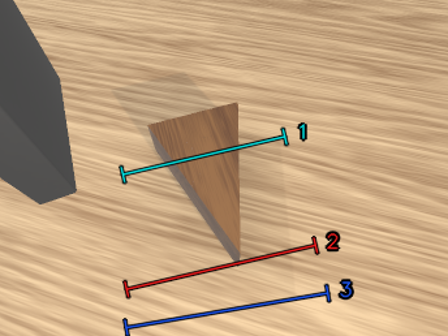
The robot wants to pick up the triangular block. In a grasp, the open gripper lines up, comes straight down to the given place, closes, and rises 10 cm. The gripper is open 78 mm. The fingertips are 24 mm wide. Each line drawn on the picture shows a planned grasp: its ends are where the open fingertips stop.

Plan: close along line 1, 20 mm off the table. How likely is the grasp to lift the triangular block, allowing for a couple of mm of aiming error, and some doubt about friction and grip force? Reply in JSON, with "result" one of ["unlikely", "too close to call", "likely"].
{"result": "likely"}
